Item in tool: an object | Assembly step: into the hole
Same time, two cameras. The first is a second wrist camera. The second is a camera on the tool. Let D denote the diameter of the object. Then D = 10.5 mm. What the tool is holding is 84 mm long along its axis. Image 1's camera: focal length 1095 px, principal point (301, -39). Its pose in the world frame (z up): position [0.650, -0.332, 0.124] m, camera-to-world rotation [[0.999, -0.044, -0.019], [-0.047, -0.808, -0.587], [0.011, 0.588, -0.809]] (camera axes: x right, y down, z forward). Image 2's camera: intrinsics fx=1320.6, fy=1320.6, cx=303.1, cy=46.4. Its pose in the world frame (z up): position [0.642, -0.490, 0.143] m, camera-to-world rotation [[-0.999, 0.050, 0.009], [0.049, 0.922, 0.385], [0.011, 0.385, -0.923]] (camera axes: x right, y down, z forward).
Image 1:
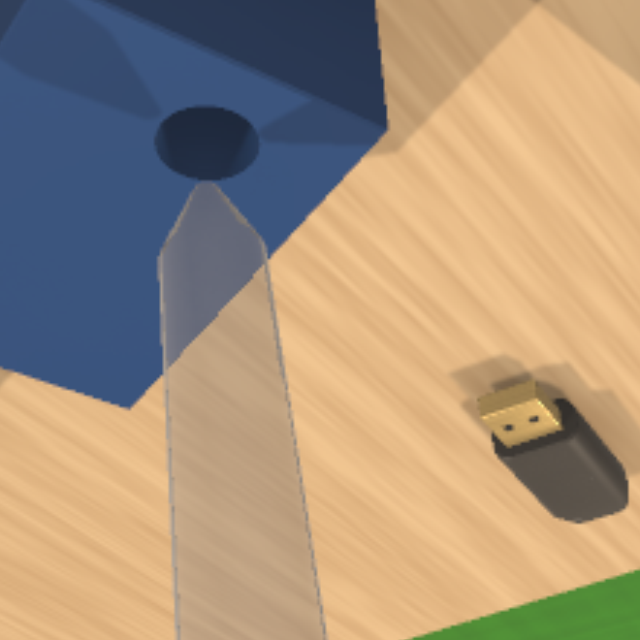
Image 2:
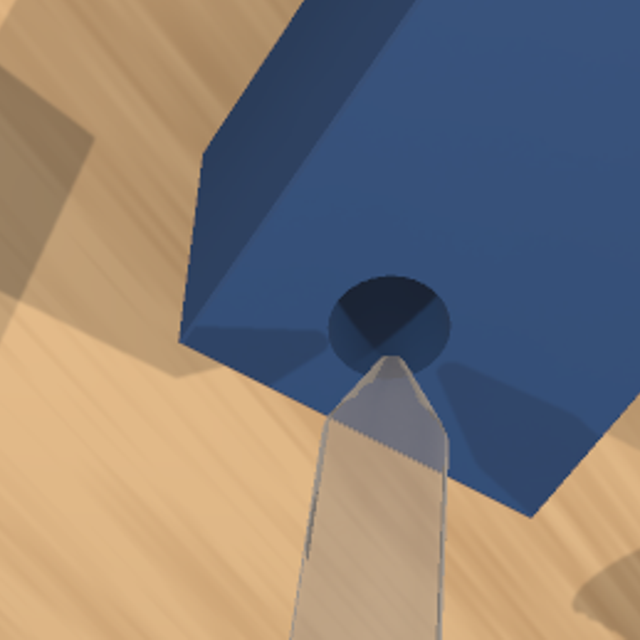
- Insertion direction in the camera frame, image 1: [-0.01, -0.59, 0.81]
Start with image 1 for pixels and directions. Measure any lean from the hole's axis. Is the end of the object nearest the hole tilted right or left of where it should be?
left
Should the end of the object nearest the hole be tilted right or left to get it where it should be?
right
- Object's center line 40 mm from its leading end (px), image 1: (244, 569)
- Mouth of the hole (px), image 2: (389, 328)
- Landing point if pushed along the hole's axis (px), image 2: (386, 325)
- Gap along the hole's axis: 0.64 cm
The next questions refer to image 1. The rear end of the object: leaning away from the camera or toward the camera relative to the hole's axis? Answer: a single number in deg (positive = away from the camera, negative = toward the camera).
-4.9
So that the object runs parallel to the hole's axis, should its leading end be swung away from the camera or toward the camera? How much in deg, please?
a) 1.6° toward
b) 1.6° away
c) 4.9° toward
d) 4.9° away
c
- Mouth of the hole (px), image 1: (207, 144)
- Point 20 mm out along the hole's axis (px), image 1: (194, 297)
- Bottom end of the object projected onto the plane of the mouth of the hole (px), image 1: (209, 146)
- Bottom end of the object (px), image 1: (206, 191)
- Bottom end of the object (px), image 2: (391, 367)
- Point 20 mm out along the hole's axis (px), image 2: (407, 474)
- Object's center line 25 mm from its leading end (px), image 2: (369, 596)
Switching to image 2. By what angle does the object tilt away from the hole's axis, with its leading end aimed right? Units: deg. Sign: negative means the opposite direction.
+8.1
